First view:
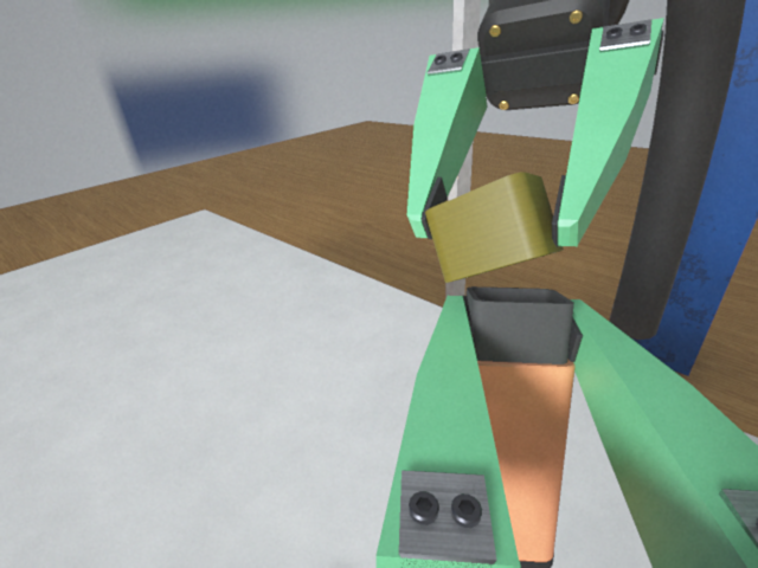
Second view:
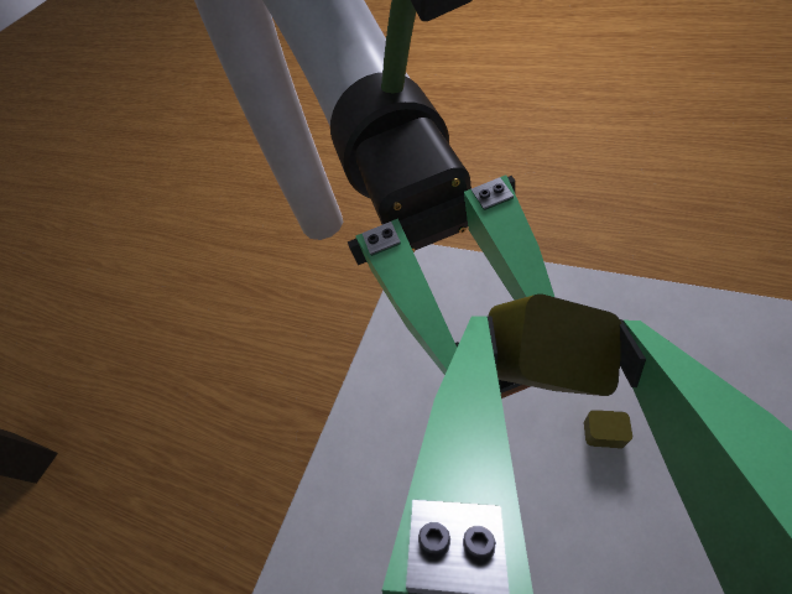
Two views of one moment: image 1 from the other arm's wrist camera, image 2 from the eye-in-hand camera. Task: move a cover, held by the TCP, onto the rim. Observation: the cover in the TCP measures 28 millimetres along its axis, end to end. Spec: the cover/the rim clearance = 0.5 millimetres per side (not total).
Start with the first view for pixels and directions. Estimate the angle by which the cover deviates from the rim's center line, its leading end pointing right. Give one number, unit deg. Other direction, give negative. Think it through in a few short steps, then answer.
Leading end at [503, 267]
20 mm back along its center line: [488, 215]
If it were straight, that would be at [507, 212]
The difference has a component of 19.3 px left
At about 2.84 px/mm, that's 19.3 / 2.84 = 6.8 mm
Its tail end leans asin(6.8 / 20) = 20° that way, so its leading end points right
Answer: 20
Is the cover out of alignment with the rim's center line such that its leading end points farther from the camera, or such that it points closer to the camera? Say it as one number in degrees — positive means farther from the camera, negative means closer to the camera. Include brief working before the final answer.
If it were straight, the cover would be seen about 81° from end-on
It's seen about 90° from end-on
Its tail end leans 90 - 81 = 9° farther from the camera, so its leading end points closer to the camera
Answer: -9
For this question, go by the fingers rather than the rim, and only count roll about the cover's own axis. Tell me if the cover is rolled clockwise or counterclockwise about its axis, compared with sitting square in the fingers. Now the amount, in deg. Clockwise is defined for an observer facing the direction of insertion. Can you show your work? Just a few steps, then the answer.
Across its leading end, its midline runs from [457, 280] to [557, 252]
Square in the fingers, that would run from [454, 280] to [558, 251]
So it's rolled about 9° clockwise
Answer: 9° clockwise
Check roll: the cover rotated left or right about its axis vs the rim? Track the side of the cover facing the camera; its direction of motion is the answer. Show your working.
Across its leading end, its midline runs from [457, 280] to [557, 252]
Matched to the rim, that would run from [452, 281] to [556, 252]
So it's rolled about 32° left
Answer: left
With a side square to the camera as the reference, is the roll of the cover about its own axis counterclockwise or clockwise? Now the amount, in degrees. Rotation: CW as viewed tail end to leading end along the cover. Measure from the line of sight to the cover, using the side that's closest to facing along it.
21° clockwise
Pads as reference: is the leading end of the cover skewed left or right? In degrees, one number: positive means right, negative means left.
21
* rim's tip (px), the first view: [516, 294]
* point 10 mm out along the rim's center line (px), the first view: [518, 268]
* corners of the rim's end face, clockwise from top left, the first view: [465, 286], [553, 288], [577, 304], [474, 301]
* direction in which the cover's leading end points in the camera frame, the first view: [0.27, 0.96, -0.05]
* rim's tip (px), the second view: [511, 355]
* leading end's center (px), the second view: [528, 348]
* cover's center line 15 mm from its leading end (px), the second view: [550, 346]
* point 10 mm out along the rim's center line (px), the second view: [515, 352]
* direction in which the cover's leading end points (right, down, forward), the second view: [-0.26, 0.15, 0.95]
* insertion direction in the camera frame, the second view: [0.10, 0.25, 0.96]
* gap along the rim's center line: 10.2 mm
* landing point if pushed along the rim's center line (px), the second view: [523, 351]
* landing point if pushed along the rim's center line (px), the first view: [501, 294]
